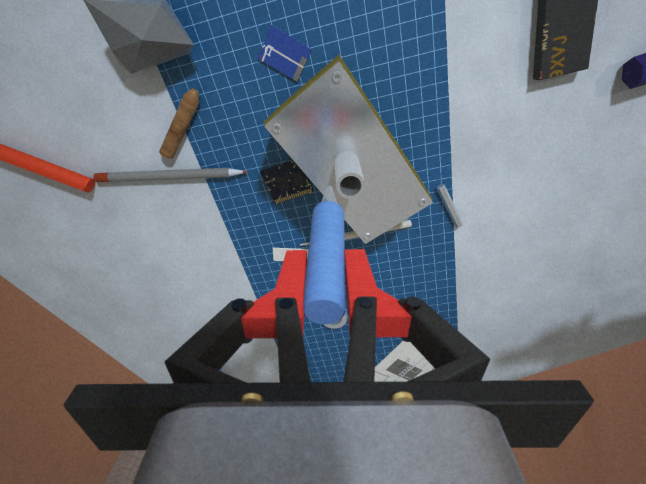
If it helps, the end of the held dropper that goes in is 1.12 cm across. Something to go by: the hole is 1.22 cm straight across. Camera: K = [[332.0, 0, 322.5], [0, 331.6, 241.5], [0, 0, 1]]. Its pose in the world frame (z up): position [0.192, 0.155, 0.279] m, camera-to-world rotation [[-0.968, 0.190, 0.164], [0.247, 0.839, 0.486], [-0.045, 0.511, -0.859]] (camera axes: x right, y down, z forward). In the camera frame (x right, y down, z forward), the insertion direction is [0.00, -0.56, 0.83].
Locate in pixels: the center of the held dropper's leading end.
(329, 187)
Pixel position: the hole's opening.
(350, 186)
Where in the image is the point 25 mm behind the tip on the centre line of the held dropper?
(328, 213)
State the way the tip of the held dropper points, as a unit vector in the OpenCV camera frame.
[0.04, -0.63, 0.78]
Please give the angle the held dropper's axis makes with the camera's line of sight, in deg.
30
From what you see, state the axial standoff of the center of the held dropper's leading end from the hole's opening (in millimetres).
8
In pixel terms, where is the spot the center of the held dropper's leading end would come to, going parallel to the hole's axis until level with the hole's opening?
(329, 181)
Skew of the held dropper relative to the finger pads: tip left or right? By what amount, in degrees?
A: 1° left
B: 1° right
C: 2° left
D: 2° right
D
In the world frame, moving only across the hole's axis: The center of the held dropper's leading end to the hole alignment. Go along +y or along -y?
+y
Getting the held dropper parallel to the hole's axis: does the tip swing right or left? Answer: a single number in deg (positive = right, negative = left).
-3
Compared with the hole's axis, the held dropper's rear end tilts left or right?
Left
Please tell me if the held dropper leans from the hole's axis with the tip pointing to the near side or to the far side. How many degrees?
4° to the near side
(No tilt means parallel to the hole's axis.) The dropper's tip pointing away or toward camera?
toward
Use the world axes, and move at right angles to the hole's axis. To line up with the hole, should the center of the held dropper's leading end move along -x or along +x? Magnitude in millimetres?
11 mm -x
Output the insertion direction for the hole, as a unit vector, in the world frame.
[0.03, -0.07, -1.00]
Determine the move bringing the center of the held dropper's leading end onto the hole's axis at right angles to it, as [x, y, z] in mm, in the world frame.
[-10.9, 5.8, -0.7]
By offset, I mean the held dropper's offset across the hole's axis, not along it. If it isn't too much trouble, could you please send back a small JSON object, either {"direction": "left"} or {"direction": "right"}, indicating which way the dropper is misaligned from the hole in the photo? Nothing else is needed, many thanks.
{"direction": "left"}
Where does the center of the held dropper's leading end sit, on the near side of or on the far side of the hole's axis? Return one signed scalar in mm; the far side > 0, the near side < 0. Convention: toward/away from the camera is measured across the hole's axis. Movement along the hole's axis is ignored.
-4
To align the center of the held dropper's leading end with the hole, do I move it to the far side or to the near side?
Far side
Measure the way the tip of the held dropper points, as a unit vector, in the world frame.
[-0.03, -0.14, -0.99]
